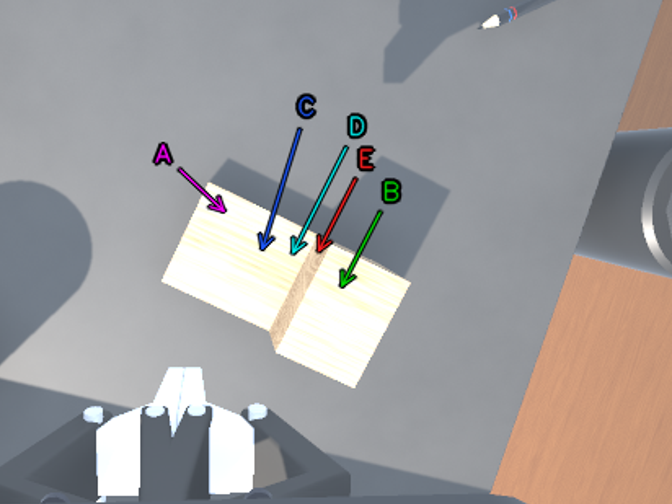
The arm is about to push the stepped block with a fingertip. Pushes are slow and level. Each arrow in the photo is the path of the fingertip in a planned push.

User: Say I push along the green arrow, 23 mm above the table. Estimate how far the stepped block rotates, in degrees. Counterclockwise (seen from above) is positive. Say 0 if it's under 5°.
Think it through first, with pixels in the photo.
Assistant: The push goes from [380, 212] to [342, 285].
In the photo, it goes mostly down.
The center of mass is at [302, 289].
The push's line passes right of the center of mass.
Pushing down, right of the center of mass, turns it clockwise.
Answer: -17
